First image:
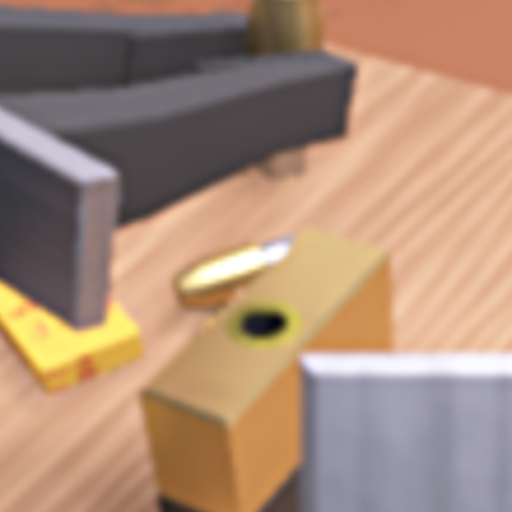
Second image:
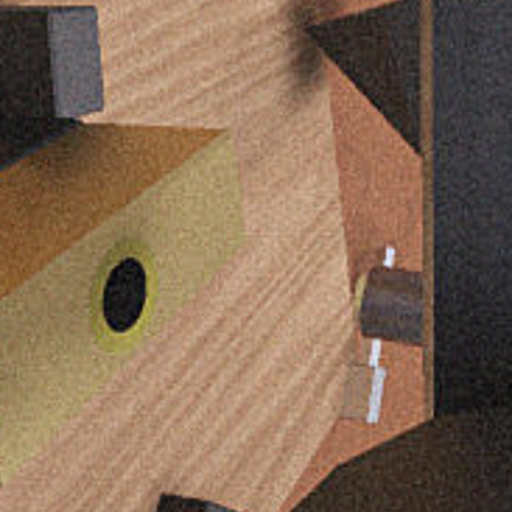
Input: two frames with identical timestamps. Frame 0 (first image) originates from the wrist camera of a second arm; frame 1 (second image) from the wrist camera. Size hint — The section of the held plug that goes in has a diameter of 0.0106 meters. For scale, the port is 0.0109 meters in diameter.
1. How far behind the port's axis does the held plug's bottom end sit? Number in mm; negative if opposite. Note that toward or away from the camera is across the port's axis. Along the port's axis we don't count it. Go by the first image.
5.2
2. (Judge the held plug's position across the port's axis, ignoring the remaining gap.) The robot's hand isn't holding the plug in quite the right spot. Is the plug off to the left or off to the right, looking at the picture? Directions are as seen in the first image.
It's off to the right.
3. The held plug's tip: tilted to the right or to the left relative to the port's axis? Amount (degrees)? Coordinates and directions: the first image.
left, 6 degrees
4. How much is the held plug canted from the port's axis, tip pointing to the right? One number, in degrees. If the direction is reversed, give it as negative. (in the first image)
-6
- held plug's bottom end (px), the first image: [281, 172]
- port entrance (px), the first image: [263, 324]
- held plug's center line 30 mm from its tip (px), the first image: [285, 29]
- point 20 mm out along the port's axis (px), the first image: [255, 245]
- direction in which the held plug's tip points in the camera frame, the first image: [-0.08, 0.65, 0.75]
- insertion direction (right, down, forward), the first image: [0.03, 0.67, 0.74]
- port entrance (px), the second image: [125, 294]
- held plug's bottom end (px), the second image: [360, 299]
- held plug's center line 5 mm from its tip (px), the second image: [394, 304]
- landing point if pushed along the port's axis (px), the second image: [158, 280]
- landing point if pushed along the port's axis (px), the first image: [292, 306]
